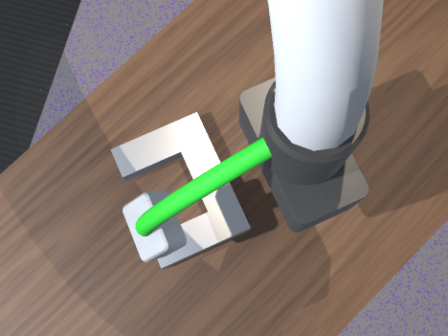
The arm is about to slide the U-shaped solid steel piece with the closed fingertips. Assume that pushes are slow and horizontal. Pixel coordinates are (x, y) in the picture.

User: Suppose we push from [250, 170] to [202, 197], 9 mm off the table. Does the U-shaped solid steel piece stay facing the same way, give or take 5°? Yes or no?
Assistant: No
